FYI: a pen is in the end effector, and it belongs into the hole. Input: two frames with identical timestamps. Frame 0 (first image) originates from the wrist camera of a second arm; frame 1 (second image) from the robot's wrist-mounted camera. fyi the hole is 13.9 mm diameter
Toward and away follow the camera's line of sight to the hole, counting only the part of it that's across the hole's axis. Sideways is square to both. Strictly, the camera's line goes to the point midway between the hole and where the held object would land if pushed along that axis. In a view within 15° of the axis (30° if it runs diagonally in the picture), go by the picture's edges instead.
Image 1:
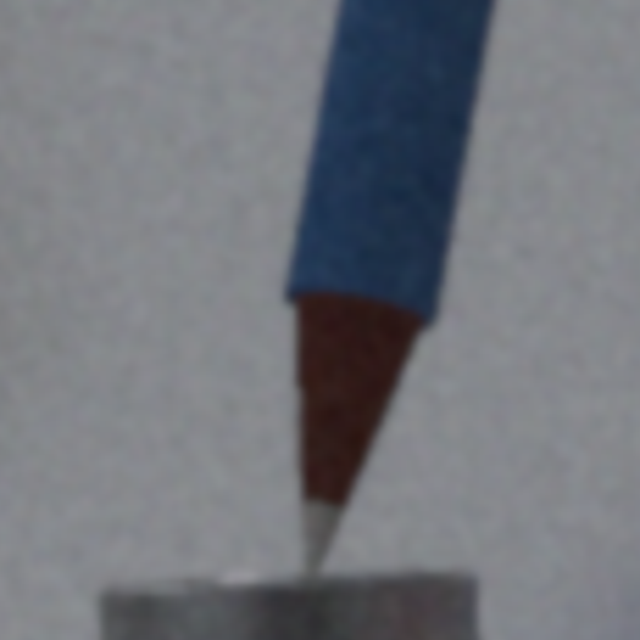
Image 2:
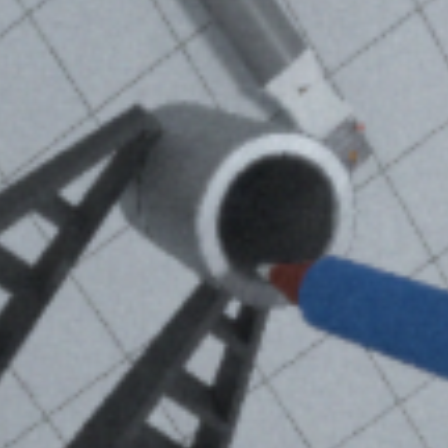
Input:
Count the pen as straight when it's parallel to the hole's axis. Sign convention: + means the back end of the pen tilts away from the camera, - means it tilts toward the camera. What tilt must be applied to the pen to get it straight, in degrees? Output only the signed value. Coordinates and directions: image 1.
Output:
-8
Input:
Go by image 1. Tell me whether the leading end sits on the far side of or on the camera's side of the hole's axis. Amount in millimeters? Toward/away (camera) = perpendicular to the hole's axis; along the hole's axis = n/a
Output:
5.3 mm to the camera's side
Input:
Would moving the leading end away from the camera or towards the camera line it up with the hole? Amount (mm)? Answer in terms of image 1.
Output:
5.3 mm away
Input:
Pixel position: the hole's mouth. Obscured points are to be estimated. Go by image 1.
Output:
(286, 576)
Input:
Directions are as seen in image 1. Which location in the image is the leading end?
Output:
(311, 572)
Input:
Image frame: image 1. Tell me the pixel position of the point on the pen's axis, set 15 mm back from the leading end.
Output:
(366, 274)
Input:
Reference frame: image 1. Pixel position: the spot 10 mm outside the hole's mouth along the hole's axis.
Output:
(277, 379)
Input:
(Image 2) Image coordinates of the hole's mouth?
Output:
(278, 222)
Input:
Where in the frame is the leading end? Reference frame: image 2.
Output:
(260, 269)
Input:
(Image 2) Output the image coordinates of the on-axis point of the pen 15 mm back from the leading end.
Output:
(338, 296)
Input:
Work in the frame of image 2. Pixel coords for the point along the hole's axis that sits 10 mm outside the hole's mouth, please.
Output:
(309, 236)
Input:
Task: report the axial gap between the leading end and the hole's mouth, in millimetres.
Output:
0.3
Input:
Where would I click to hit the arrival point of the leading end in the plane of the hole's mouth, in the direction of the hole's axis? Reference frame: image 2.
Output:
(259, 268)
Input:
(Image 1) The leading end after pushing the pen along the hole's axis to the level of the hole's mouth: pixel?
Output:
(311, 578)
